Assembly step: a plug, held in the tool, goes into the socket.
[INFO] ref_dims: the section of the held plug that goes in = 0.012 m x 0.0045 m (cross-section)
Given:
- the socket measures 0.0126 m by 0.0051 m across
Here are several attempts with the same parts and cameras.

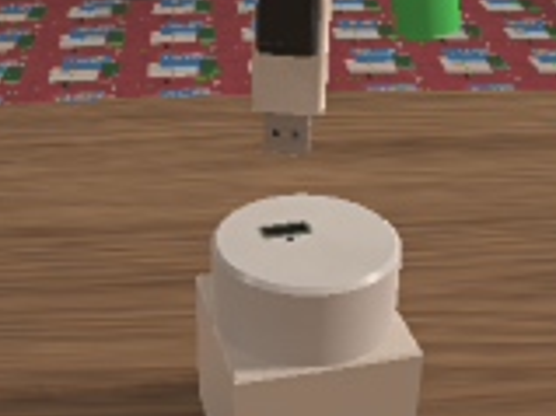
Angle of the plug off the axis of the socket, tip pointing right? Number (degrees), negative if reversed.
-2
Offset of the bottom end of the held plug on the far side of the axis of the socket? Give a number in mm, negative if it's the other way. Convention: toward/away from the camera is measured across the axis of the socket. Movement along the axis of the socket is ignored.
0.0
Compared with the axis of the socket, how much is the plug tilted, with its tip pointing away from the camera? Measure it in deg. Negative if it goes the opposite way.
-5
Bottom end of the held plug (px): [285, 151]
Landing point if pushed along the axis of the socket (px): [284, 229]
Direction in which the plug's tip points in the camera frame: [-0.02, 0.89, 0.45]
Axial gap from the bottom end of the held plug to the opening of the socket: 24.3 mm

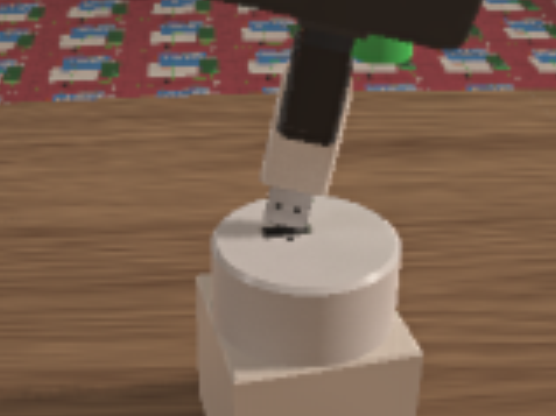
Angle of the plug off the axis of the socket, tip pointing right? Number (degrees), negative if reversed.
-11
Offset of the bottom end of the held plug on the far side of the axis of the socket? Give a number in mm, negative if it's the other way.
1.5
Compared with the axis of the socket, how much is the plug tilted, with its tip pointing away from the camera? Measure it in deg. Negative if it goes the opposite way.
-3
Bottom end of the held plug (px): [284, 222]
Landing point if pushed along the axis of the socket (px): [284, 227]
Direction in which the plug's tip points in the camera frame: [-0.18, 0.86, 0.47]
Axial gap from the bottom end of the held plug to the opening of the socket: 1.4 mm

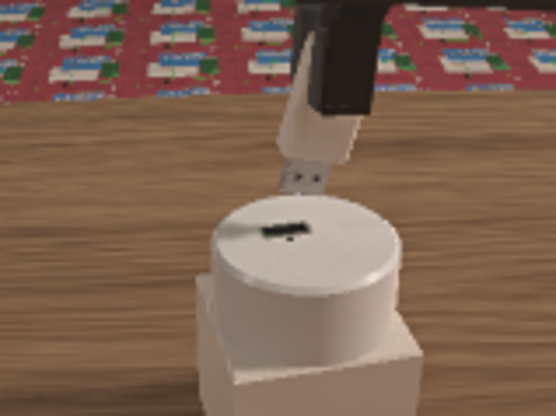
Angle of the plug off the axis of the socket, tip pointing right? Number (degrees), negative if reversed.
-14
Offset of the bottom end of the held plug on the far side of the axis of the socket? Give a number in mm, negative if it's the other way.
0.8
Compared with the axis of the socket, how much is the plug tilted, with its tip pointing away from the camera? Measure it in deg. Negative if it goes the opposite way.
1
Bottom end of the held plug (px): [299, 191]
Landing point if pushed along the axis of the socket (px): [298, 228]
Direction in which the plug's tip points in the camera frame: [-0.22, 0.81, 0.55]
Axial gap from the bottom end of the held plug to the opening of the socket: 11.9 mm

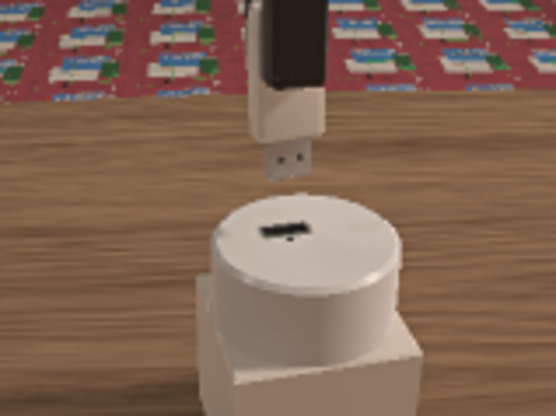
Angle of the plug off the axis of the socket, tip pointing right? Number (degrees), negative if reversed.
2
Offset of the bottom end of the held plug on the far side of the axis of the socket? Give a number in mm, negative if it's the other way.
-1.5
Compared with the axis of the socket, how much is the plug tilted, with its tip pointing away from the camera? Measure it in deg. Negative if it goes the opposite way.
-2
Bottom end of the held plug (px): [287, 174]
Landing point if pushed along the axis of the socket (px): [286, 232]
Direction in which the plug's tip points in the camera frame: [0.05, 0.87, 0.49]
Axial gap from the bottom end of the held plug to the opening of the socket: 18.0 mm

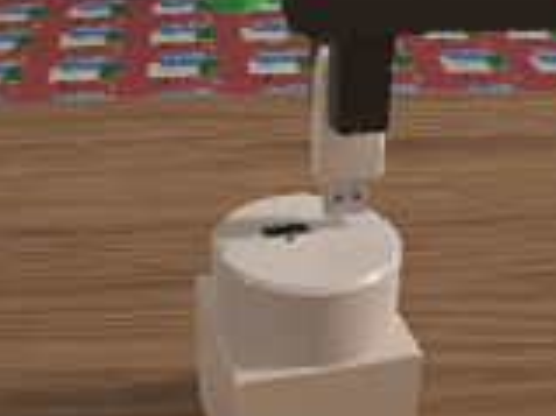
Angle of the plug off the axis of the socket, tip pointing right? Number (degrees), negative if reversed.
0
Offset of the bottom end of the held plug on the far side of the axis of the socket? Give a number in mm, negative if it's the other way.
4.4
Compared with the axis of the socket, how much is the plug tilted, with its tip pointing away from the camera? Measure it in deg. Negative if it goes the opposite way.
0
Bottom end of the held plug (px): [344, 212]
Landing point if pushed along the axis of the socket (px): [343, 224]
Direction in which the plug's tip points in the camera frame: [0.02, 0.85, 0.52]
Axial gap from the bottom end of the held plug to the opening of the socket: 4.0 mm
